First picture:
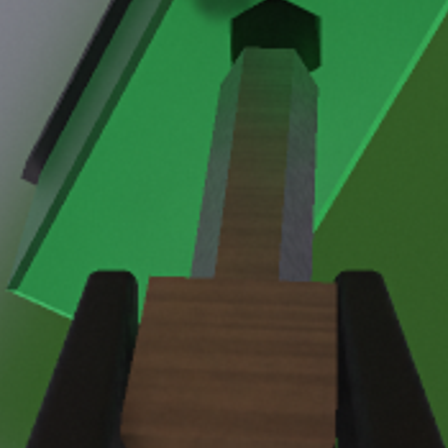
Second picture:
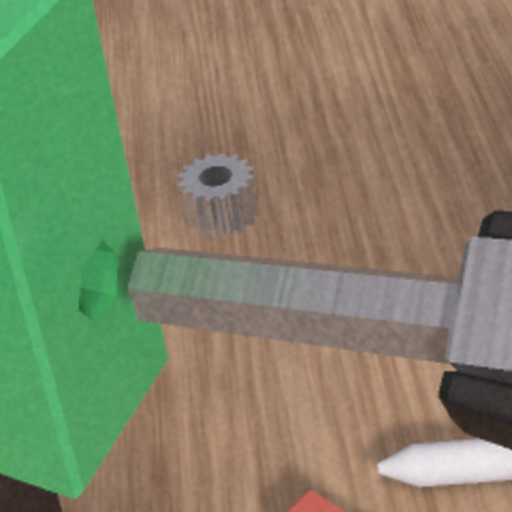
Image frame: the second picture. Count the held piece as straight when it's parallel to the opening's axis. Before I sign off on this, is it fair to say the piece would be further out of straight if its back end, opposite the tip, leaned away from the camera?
No
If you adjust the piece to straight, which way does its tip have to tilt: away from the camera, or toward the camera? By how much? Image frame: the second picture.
Toward the camera, 6 degrees
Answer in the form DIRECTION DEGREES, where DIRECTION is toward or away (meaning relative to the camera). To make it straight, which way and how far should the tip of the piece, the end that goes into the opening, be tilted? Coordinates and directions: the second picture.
toward 6
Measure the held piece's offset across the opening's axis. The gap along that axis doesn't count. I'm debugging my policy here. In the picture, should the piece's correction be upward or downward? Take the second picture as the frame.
Downward
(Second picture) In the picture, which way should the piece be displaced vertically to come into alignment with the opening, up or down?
Down
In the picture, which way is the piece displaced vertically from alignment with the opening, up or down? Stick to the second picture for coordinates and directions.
Up
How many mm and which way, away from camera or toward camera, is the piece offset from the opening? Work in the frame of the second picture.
1.7 mm toward the camera.
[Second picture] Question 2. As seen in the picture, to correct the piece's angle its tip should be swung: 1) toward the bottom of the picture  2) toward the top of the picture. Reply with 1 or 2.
2
